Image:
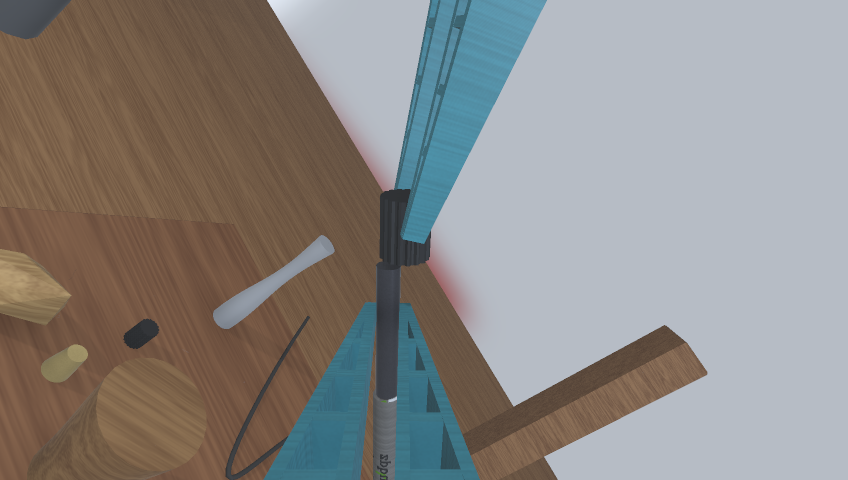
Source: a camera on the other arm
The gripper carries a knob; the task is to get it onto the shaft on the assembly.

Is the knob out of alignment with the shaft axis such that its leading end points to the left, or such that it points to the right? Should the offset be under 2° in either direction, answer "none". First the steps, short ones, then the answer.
Leading end at (404, 256)
20 mm back along its center line: (406, 200)
If it were straight, that would be at (406, 199)
The difference has a component of 0.3 px to the right
At about 3.03 px/mm, that's 0.3 / 3.03 = 0.1 mm
Its back end leans asin(0.1 / 20) = 0° that way
=> none
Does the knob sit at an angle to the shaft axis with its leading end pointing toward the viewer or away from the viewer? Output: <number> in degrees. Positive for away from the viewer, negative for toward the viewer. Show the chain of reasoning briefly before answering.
Leading end at (404, 256)
20 mm back along its center line: (406, 200)
If it were straight, that would be at (406, 199)
The difference has a component of 0.3 px toward the viewer
At about 0.78 px/mm, that's 0.3 / 0.78 = 0.4 mm
Its back end leans asin(0.4 / 20) = 1° that way, so its leading end points away from the viewer
=> 1
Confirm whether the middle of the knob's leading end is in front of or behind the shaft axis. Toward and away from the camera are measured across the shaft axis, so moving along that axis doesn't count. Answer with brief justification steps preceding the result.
Leading end at (404, 256), shaft at (388, 265)
Gap along the axis ≈ 2.9 mm
Pushed straight on, it lands at (404, 264)
Its miss has a component of 1.5 px away from the viewer
Scale that way ≈ 1.12 px/mm
Offset = 1.5 / 1.12 = 1.3 mm
=> Behind
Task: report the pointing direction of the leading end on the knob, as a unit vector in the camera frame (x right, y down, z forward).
[-0.04, 0.93, 0.35]
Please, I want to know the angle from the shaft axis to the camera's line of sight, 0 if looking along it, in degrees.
67°
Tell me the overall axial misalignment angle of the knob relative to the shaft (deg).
1°
